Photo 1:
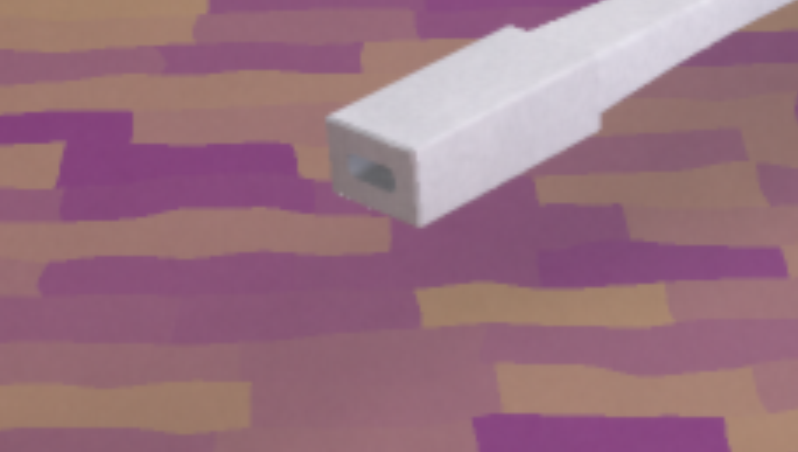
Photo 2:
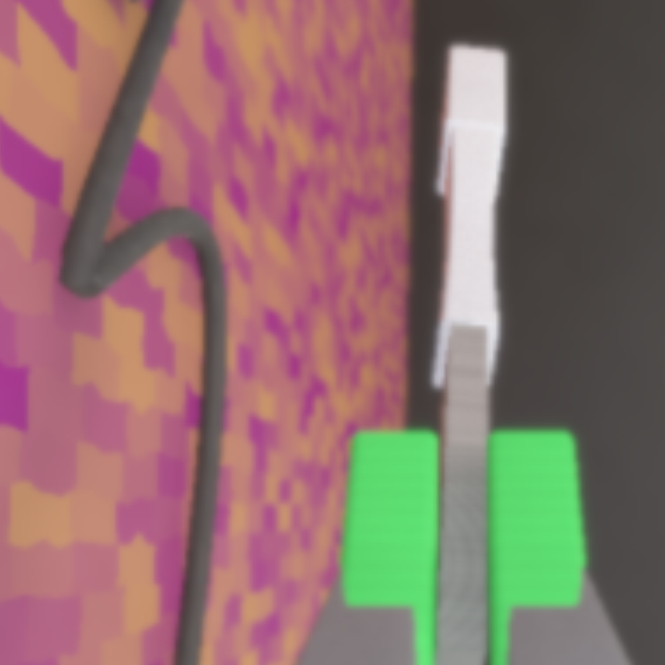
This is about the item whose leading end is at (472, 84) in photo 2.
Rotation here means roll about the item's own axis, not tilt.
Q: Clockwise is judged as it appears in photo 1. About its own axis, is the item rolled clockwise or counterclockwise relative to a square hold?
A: Counterclockwise

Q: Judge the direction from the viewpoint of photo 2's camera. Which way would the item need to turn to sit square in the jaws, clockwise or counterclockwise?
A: Counterclockwise
